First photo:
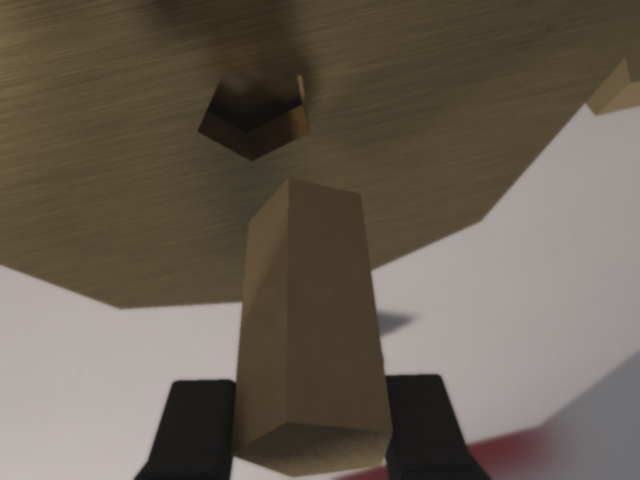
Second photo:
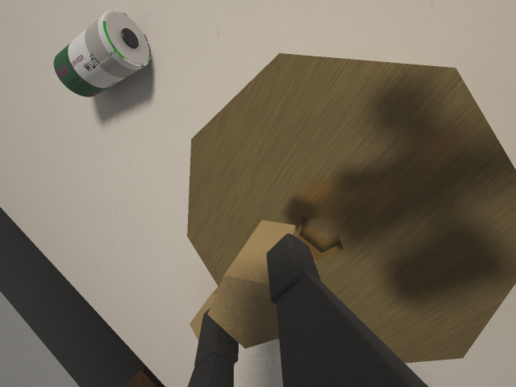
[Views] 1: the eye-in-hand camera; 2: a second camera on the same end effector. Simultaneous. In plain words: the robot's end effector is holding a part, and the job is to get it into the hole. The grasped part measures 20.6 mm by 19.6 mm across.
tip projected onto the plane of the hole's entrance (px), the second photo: (290, 228)
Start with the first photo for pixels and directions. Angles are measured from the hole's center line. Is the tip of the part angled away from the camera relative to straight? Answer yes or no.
yes
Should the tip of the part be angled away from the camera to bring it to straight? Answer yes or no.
no
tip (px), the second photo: (276, 243)
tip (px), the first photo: (309, 221)
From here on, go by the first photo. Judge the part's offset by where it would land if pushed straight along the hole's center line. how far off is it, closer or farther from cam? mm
farther, 11.6 mm
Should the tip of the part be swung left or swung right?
It should be swung left.
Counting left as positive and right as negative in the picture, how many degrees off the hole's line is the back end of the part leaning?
10°
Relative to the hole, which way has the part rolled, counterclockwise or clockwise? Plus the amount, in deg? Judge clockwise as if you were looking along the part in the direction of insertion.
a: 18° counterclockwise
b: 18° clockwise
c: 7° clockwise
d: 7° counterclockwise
c
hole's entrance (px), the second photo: (317, 238)
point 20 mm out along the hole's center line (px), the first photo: (276, 204)
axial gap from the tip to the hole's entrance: 16.3 mm
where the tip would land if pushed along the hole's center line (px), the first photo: (292, 156)
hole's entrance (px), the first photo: (257, 117)
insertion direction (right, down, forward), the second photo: [0.45, -0.30, 0.84]
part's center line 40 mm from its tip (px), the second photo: (248, 312)
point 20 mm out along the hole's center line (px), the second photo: (304, 261)
